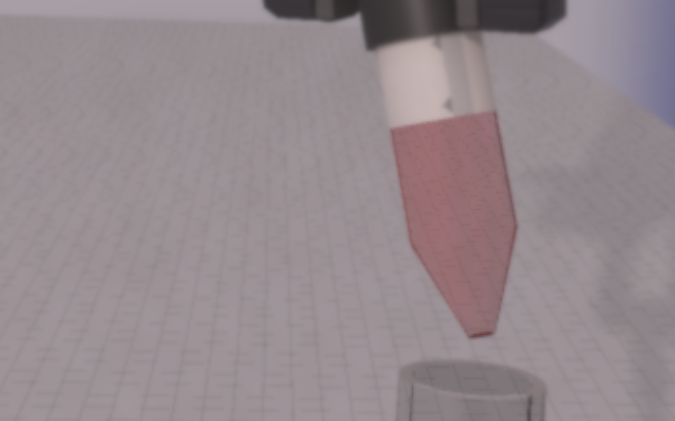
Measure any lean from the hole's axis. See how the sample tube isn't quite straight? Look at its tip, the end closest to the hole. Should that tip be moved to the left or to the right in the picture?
Left
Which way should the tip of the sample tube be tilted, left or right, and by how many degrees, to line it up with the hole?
Left, 14 degrees
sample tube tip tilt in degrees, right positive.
14
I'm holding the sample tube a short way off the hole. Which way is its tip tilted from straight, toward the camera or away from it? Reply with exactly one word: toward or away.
toward
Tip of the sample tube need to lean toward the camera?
No
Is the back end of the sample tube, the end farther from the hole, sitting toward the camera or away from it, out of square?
Away from it
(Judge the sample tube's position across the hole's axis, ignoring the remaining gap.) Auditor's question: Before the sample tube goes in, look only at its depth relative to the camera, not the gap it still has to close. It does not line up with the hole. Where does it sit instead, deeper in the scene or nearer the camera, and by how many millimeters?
Deeper in the scene, 1.6 mm
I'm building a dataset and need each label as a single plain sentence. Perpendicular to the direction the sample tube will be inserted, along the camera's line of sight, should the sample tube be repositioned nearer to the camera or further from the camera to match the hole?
It should be repositioned nearer to the camera.
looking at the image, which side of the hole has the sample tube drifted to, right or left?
right
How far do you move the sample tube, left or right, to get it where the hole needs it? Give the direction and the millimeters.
0.6 mm left
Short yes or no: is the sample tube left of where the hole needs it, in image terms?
No
